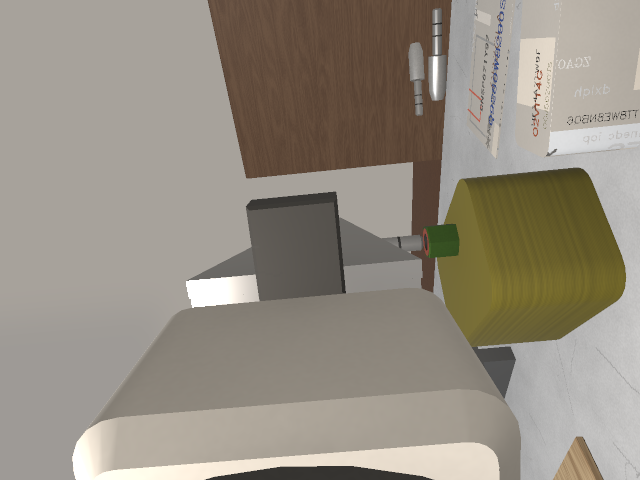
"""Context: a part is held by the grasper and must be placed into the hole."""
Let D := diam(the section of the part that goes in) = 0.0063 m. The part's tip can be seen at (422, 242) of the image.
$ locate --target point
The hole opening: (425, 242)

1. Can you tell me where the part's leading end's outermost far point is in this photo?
(421, 242)
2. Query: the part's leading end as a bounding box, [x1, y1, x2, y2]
[421, 236, 423, 247]
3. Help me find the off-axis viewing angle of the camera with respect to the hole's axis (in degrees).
79.3°
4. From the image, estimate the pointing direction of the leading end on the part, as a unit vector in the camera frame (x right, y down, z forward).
[0.99, -0.09, -0.04]
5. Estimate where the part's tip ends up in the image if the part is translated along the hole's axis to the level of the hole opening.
(425, 241)
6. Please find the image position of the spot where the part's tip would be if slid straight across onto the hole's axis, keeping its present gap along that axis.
(422, 242)
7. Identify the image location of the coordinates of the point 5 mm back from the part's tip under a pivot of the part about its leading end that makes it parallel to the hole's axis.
(409, 243)
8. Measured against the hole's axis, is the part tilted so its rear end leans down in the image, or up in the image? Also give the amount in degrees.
0.0°
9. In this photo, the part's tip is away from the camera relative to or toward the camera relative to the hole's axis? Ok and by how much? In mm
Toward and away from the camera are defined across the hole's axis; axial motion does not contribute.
Away, 0.2 mm
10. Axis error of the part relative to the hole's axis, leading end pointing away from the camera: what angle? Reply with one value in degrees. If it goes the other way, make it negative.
0.0
